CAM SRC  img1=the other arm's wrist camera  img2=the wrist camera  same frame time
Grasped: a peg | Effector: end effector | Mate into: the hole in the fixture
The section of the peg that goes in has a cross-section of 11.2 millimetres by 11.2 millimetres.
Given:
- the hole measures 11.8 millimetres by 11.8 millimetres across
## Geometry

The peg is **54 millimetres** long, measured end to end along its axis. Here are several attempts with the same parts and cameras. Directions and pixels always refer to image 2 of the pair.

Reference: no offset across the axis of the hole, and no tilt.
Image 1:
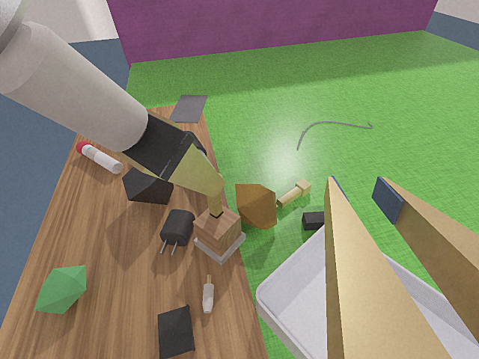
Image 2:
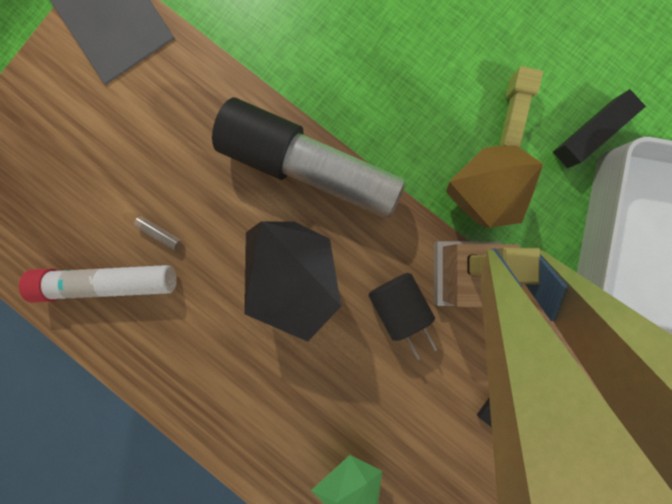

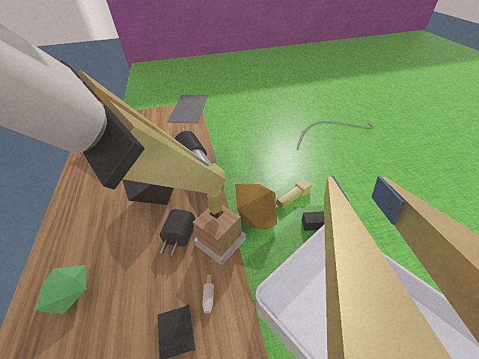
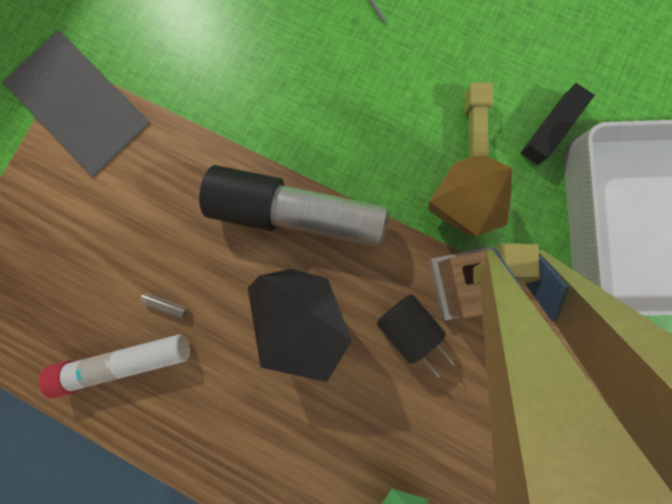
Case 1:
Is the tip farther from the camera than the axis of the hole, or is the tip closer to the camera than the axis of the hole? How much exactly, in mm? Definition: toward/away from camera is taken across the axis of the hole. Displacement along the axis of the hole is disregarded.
2.0 mm farther
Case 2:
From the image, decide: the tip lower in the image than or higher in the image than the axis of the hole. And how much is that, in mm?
2.1 mm lower
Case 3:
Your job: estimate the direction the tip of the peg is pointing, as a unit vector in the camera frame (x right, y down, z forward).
[0.07, 0.18, 0.98]

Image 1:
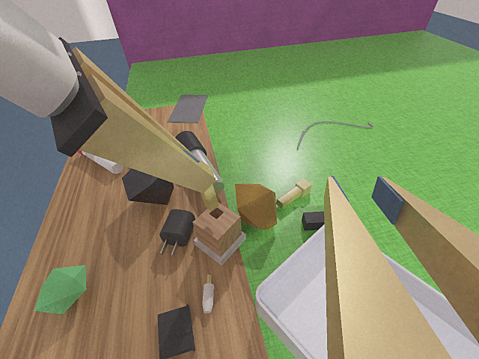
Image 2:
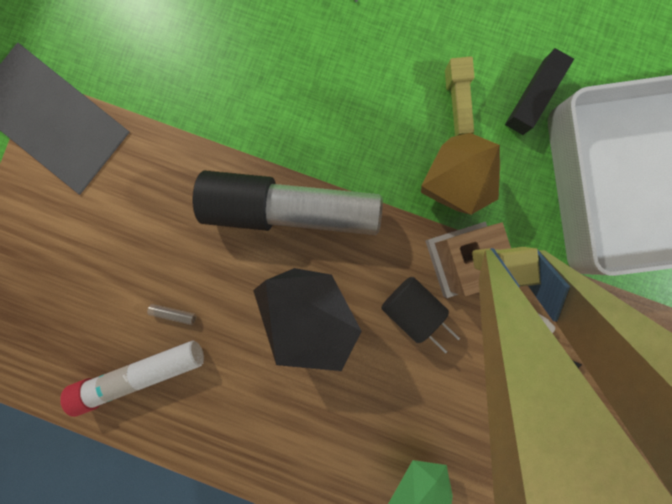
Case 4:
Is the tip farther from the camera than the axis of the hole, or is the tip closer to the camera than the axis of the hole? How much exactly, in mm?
1.2 mm farther
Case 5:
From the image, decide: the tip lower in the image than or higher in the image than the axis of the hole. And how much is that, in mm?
3.8 mm lower
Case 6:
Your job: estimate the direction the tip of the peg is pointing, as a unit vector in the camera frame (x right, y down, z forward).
[0.07, -0.07, 1.00]
